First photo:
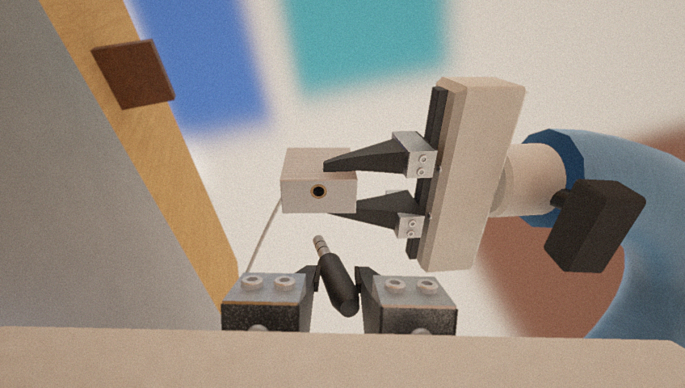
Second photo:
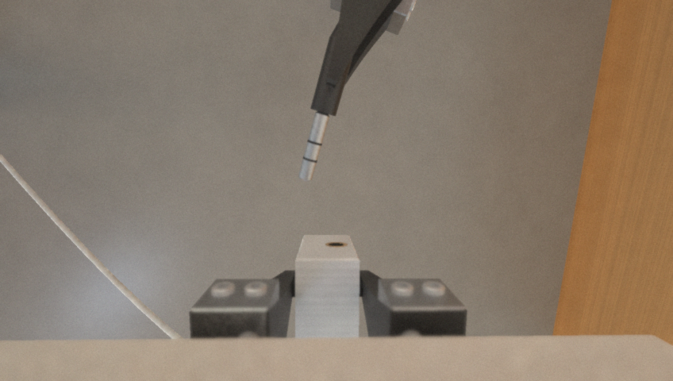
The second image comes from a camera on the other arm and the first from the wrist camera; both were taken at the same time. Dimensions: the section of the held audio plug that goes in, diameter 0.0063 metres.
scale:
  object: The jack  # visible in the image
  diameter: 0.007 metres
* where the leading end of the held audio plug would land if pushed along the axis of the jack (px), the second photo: [304, 244]
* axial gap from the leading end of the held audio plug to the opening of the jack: 28.6 mm
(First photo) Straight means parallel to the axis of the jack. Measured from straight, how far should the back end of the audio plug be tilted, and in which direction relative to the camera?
16°, away from the camera
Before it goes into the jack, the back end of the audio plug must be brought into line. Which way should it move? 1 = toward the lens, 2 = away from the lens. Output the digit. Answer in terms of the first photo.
2
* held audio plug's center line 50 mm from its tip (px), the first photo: [339, 286]
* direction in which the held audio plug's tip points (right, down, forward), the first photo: [-0.23, -0.24, 0.94]
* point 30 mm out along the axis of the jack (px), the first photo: [318, 219]
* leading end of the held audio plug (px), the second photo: [304, 179]
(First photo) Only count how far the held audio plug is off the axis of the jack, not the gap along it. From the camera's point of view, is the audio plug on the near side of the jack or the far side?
The far side.
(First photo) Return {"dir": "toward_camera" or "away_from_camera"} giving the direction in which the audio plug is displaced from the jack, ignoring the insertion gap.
{"dir": "away_from_camera"}
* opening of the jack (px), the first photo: [318, 191]
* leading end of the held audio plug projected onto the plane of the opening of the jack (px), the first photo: [318, 211]
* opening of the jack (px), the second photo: [336, 244]
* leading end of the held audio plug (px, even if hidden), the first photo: [318, 239]
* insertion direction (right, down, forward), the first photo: [-0.06, -0.50, 0.87]
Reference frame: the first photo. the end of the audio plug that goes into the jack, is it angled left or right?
left
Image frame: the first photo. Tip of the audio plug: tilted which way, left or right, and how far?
10° to the left
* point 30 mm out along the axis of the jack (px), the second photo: [336, 177]
